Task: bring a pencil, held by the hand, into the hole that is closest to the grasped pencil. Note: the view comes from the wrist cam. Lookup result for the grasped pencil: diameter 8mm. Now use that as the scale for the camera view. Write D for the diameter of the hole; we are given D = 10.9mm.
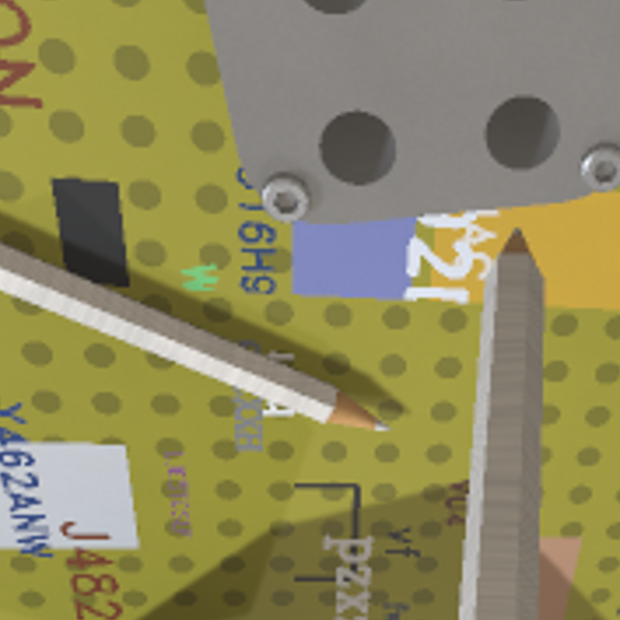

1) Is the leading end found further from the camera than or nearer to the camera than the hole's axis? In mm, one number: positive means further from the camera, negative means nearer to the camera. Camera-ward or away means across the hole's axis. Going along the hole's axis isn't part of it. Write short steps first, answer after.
Leading end at (517, 230), hole at (522, 133)
Gap along the axis ≈ 15.8 mm
Pushed straight in, it lands at (501, 166)
Its miss has a component of 25.4 px further from the camera
Scale that way ≈ 6.57 px/mm
Offset = 25.4 / 6.57 = 3.9 mm
So: 3.9
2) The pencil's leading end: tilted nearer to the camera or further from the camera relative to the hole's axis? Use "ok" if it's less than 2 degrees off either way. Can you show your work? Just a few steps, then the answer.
If it were straight, the pencil would be seen about 34° from end-on
It's seen about 26° from end-on
Its tail end leans 34 - 26 = 8° nearer to the camera, so its leading end points further from the camera
So: further
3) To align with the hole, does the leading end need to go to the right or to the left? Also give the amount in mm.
right, 4.1 mm
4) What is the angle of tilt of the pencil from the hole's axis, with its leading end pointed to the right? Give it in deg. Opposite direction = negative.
8
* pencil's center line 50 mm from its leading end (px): (507, 437)
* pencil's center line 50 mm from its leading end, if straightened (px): (576, 476)
